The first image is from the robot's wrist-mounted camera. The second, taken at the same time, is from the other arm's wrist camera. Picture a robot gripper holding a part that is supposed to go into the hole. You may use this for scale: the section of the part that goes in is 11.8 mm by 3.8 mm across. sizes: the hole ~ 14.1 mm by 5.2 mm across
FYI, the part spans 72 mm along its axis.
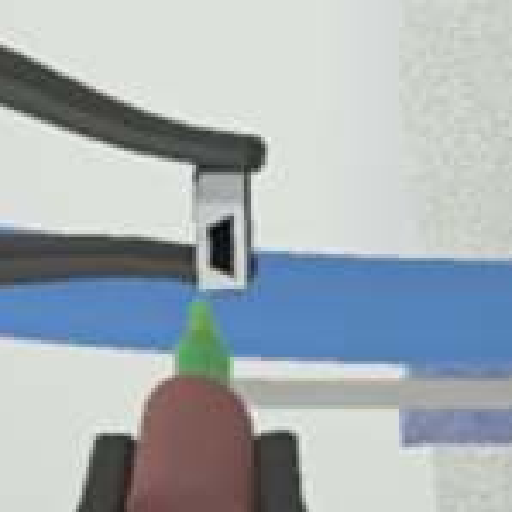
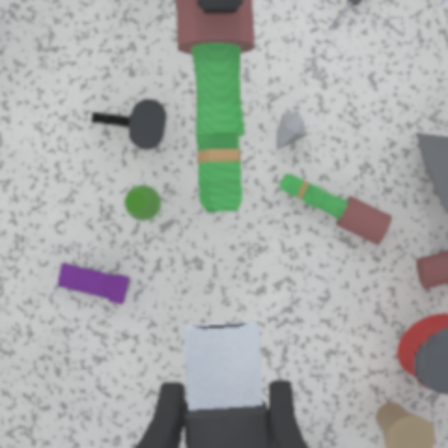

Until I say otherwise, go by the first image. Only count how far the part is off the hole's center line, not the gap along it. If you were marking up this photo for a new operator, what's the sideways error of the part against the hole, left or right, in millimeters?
Left, 2.1 mm

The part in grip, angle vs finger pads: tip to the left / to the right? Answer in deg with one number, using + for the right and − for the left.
0

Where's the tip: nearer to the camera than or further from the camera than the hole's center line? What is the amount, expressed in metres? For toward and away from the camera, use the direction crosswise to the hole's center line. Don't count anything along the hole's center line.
further, 0.0026 m

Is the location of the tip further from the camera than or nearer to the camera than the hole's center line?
further

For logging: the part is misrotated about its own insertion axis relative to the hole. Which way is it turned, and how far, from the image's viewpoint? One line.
counterclockwise 17 degrees

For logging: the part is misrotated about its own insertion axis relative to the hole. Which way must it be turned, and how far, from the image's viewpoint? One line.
clockwise 17 degrees

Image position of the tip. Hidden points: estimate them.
(206, 316)

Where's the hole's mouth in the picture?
(221, 247)

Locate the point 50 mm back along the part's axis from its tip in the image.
(196, 456)

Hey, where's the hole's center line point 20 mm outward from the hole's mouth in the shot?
(219, 285)

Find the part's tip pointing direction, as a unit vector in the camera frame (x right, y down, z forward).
[-0.01, -0.21, 0.98]

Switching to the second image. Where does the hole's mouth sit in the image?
(220, 326)

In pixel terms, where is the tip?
(224, 211)

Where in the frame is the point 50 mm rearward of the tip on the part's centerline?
(215, 20)

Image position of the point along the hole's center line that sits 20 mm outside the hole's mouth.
(216, 249)

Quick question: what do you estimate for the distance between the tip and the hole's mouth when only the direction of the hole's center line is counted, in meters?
0.0294 m

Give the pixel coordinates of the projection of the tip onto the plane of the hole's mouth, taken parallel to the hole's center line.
(230, 327)

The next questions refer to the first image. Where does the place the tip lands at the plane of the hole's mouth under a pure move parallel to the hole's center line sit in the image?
(210, 258)
